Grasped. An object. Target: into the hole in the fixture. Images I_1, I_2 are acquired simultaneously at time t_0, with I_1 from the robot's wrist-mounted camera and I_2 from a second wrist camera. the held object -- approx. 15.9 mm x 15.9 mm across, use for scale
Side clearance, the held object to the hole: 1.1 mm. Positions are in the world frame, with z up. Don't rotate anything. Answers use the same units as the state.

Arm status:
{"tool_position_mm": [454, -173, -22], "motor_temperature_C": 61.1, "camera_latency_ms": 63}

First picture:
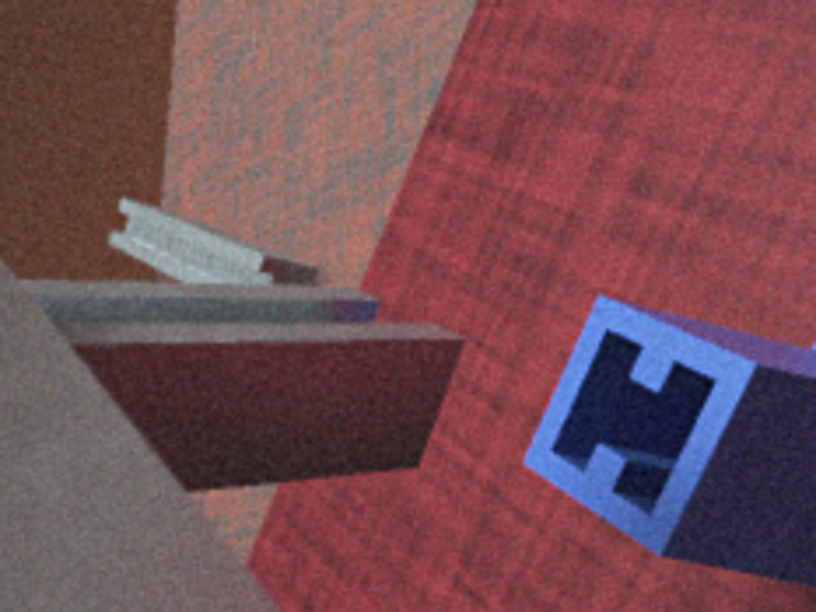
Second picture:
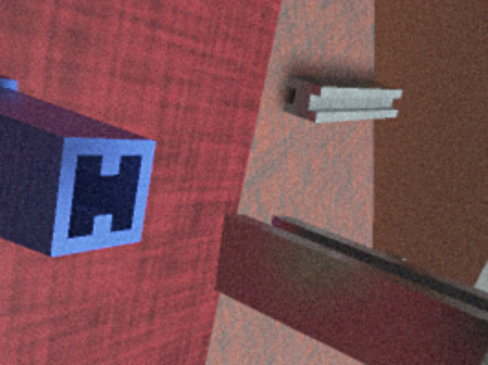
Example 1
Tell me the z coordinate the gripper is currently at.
-22 mm
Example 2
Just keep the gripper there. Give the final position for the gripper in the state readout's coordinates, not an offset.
[454, -173, -22]
